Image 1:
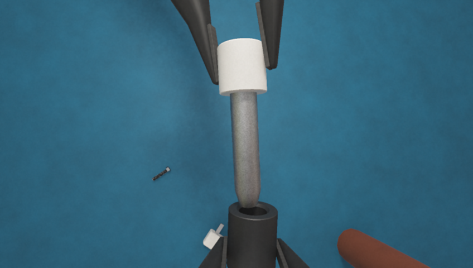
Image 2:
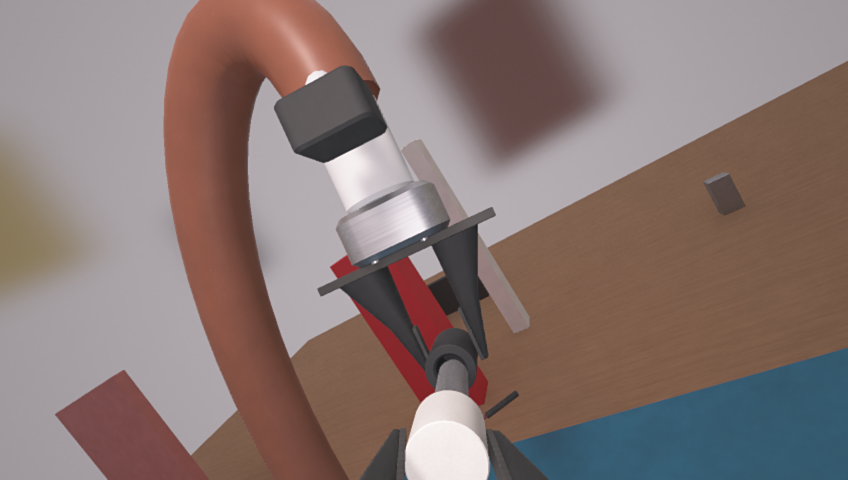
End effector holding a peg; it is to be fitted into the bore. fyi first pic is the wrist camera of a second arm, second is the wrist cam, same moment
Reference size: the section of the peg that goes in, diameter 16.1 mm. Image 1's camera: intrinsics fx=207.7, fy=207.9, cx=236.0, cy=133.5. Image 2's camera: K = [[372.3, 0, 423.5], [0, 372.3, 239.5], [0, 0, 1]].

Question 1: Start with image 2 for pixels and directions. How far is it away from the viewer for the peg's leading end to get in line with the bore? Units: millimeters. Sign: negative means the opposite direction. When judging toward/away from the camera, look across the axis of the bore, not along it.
3

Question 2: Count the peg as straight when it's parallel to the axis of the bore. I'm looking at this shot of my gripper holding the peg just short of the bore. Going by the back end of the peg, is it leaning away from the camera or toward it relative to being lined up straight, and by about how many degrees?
Toward the camera, 5°

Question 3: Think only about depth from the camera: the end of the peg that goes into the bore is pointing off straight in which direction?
Away from the camera

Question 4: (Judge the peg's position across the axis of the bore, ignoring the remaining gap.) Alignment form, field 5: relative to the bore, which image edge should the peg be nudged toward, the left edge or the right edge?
Left edge

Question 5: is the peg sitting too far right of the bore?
yes

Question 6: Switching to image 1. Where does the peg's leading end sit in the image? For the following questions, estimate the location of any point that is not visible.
[248, 204]

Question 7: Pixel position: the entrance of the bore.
[252, 208]

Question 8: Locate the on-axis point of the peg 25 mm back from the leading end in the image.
[246, 163]

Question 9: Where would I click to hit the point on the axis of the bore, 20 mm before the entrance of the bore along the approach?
[254, 176]

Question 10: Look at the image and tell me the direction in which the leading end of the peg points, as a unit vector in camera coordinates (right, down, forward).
[0.05, 1.00, 0.07]

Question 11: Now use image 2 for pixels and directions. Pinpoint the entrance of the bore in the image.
[450, 370]

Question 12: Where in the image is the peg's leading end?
[453, 369]

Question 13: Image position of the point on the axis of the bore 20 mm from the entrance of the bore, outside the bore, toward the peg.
[446, 385]

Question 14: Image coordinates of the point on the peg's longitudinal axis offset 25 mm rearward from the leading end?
[452, 385]

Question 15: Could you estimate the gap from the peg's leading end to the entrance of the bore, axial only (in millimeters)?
3

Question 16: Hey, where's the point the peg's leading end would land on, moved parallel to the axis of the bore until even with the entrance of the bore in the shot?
[454, 366]

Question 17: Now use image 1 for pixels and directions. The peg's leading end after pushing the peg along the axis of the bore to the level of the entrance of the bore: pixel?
[248, 209]

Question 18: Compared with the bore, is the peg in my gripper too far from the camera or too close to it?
It's too close to the camera.
